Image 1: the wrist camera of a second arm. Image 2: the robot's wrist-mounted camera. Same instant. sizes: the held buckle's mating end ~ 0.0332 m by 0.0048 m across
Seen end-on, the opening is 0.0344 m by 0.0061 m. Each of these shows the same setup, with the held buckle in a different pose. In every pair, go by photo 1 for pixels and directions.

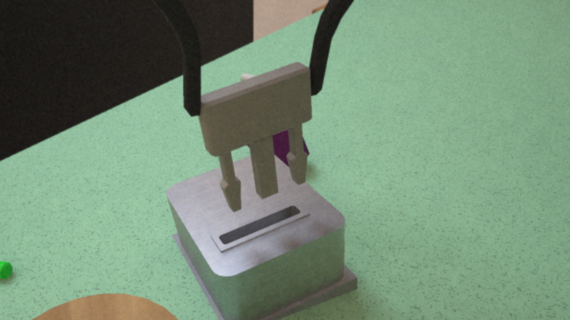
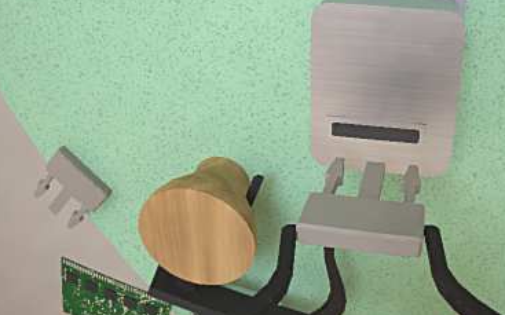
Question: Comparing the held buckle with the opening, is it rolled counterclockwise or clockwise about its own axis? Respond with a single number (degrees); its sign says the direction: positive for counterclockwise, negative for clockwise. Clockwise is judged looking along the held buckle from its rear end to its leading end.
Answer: 0
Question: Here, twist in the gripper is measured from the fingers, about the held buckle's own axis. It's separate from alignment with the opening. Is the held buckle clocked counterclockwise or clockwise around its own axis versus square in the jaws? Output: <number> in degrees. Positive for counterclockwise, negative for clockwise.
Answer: 0

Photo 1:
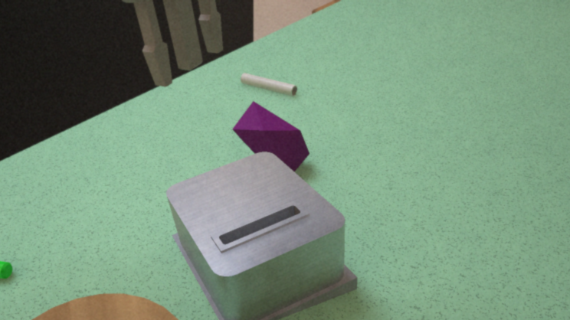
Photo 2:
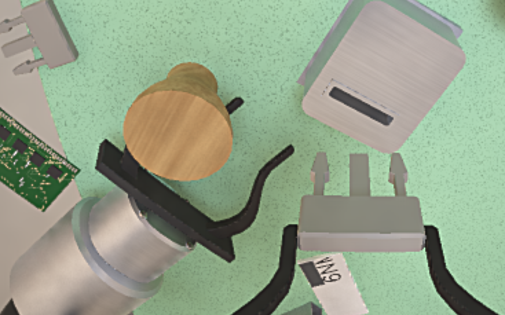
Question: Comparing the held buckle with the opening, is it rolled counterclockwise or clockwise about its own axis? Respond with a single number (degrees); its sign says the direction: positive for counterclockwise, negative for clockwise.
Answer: 30
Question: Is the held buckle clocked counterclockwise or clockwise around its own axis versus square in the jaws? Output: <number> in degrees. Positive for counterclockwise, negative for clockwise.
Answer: 0

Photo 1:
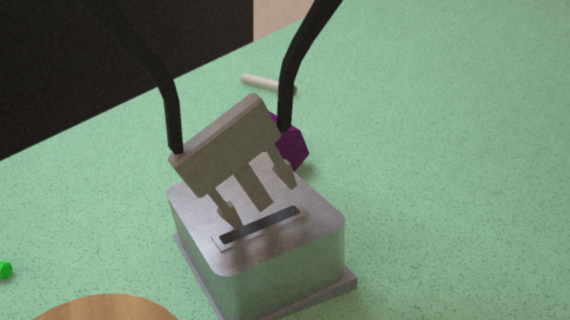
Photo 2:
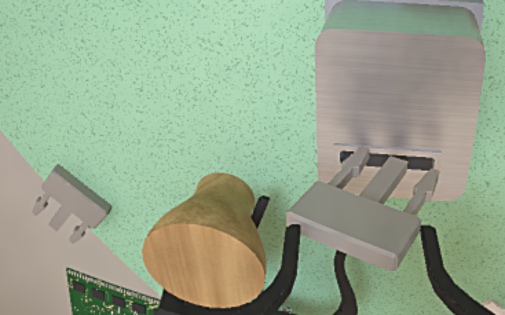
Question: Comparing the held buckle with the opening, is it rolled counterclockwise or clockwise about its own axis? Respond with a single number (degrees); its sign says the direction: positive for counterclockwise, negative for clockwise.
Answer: -1
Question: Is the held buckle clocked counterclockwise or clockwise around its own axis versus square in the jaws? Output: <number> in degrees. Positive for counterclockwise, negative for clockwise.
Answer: 1
